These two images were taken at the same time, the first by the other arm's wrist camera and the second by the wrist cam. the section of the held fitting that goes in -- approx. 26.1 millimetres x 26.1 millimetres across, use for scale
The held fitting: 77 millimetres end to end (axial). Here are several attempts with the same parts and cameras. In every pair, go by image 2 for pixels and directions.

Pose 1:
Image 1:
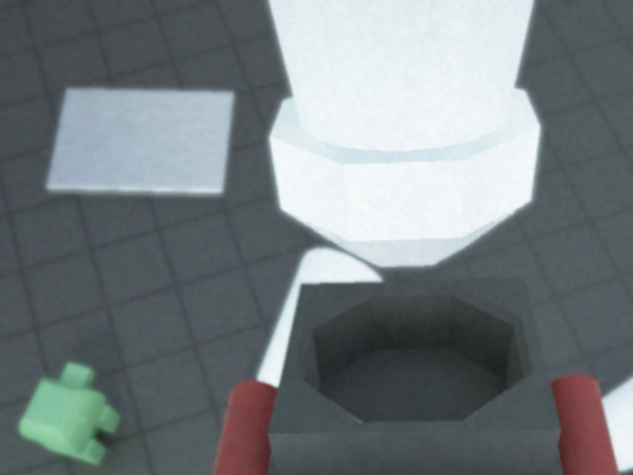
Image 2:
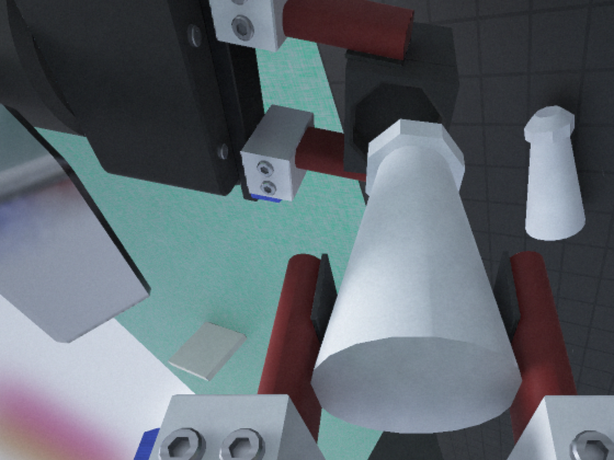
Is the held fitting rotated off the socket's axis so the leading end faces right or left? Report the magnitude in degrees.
0°
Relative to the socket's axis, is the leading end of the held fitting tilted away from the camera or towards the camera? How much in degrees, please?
0°
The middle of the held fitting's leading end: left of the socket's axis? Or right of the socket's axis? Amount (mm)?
5.3 mm right
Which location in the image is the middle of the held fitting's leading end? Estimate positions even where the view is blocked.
[413, 153]
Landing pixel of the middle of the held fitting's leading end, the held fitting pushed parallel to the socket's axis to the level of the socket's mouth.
[413, 132]
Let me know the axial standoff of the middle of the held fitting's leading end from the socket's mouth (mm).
11.5

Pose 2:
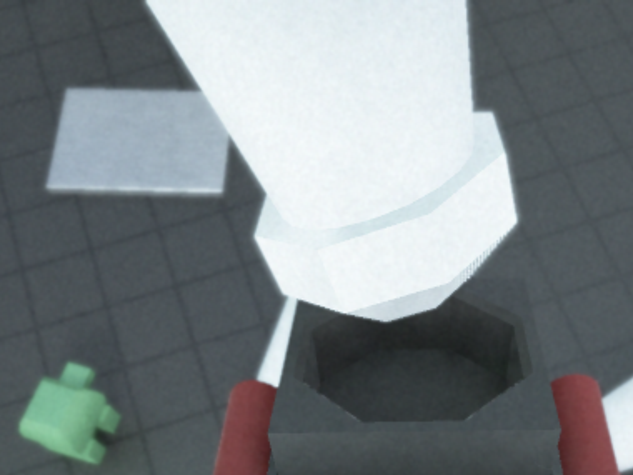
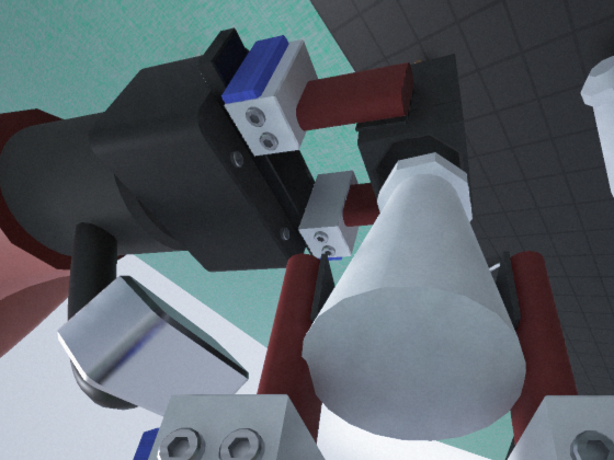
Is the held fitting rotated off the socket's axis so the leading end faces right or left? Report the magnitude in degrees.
3° right
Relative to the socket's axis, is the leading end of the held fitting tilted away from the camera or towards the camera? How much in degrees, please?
16° away
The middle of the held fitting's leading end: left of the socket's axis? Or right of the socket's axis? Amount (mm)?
2.1 mm right
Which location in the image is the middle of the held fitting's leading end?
[426, 191]
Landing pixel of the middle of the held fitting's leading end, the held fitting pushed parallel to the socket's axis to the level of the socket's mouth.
[425, 175]
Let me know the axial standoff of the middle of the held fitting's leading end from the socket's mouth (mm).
7.4
